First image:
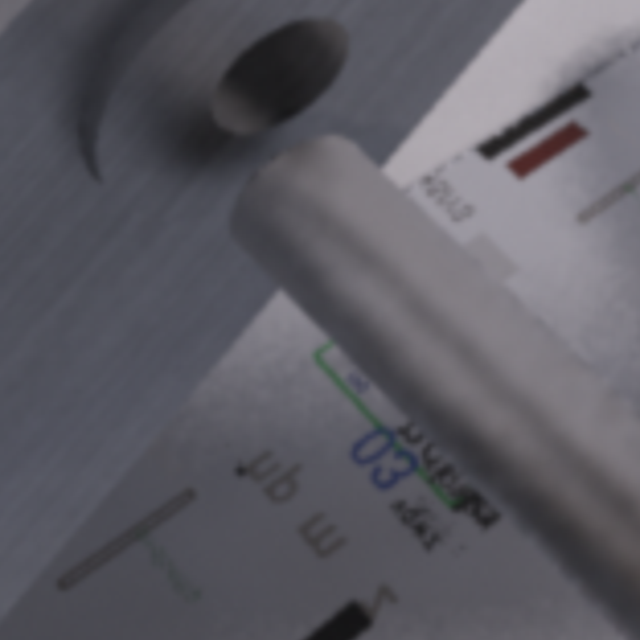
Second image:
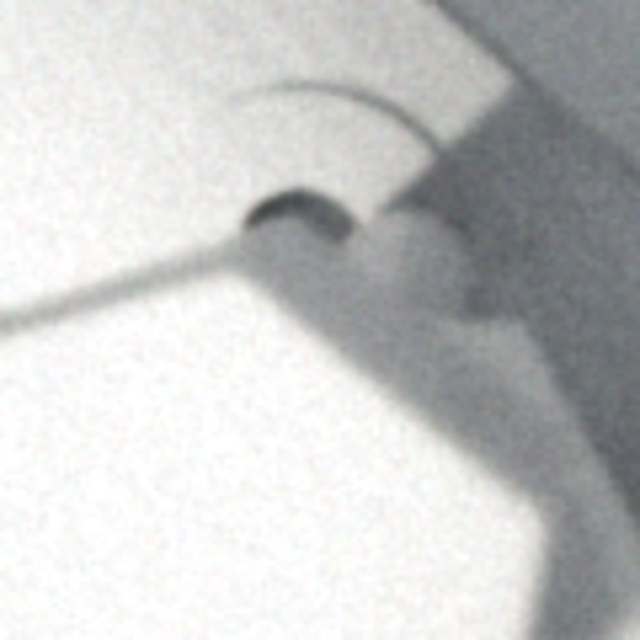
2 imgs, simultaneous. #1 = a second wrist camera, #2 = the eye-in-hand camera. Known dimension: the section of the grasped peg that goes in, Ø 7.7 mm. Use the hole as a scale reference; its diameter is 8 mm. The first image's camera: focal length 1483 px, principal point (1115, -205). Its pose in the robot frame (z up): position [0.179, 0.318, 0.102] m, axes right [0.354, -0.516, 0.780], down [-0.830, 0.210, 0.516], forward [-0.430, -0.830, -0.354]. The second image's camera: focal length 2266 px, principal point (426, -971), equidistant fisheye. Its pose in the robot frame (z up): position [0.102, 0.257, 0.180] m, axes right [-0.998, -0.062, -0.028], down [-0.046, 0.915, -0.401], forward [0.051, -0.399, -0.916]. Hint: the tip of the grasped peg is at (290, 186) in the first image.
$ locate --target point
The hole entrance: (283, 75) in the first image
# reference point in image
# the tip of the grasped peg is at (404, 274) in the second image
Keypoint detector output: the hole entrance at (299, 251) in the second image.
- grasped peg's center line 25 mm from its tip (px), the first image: (575, 465)
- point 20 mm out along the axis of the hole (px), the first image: (504, 297)
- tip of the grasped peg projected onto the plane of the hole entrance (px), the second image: (405, 268)
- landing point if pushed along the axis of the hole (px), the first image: (262, 158)
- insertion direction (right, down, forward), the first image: [-0.78, -0.52, 0.35]
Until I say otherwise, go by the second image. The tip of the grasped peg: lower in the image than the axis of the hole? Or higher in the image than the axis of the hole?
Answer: lower
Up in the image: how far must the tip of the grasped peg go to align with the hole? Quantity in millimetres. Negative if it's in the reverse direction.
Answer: 0.9
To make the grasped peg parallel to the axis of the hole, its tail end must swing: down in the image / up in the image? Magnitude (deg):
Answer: 0°
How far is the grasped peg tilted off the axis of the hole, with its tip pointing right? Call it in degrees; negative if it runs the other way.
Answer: 2
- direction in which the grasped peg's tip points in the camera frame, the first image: [-0.80, -0.48, 0.37]
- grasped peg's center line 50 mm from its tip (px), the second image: (296, 441)
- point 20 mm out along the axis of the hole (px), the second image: (266, 299)
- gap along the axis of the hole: 2.8 mm
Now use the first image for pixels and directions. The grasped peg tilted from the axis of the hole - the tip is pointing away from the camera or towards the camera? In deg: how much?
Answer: away, 2°
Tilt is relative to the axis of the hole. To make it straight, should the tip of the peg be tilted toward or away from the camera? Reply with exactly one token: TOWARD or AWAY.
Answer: TOWARD
